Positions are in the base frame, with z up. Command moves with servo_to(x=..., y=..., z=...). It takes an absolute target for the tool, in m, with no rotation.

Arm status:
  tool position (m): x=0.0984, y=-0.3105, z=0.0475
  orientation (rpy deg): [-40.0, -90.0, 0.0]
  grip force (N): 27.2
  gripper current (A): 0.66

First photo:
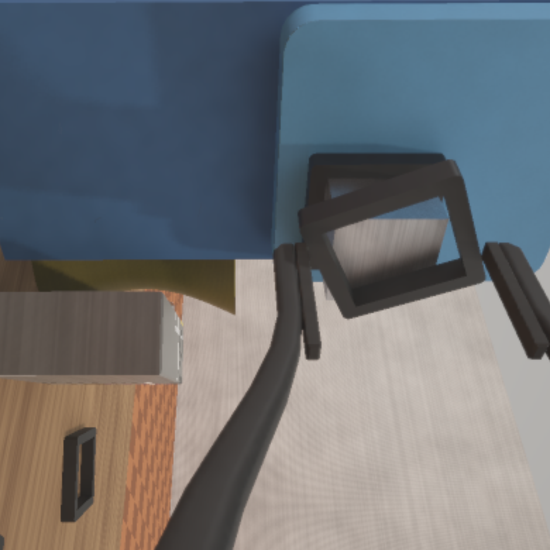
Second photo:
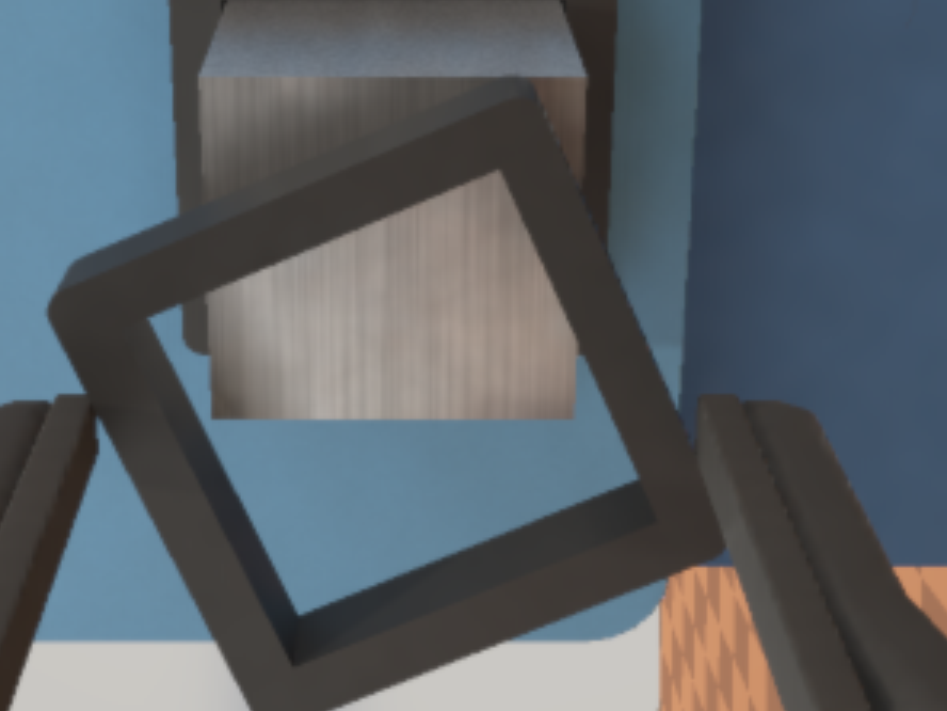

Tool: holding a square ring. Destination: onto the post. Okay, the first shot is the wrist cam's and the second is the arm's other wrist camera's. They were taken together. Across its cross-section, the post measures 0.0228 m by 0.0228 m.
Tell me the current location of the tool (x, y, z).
x=0.0984, y=-0.3105, z=0.0475
